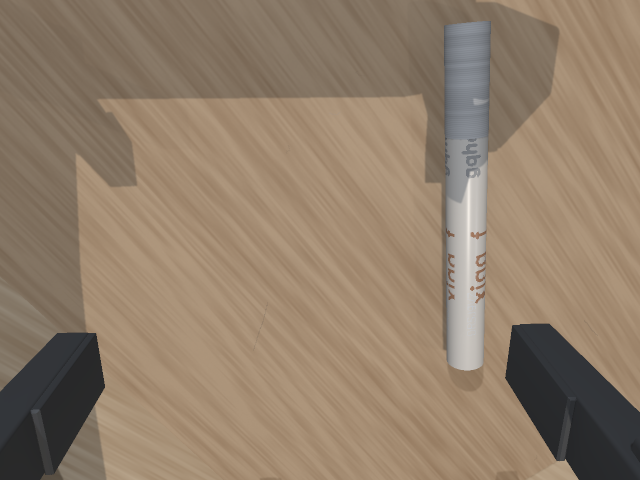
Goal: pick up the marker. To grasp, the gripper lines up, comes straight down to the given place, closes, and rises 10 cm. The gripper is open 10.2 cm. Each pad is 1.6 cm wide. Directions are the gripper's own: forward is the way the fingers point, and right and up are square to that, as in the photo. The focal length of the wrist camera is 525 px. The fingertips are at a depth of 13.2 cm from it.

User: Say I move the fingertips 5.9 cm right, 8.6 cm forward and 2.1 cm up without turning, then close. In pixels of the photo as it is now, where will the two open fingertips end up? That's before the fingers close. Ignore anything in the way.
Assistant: (324, 189) and (580, 186)

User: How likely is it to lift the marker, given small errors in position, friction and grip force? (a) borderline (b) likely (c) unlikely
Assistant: a

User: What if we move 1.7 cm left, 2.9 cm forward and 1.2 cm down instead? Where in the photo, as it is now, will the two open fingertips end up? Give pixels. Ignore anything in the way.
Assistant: (85, 342) and (416, 336)

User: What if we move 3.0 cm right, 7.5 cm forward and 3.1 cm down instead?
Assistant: (254, 321) and (504, 317)

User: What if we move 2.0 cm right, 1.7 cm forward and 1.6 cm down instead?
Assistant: (200, 375) and (548, 367)
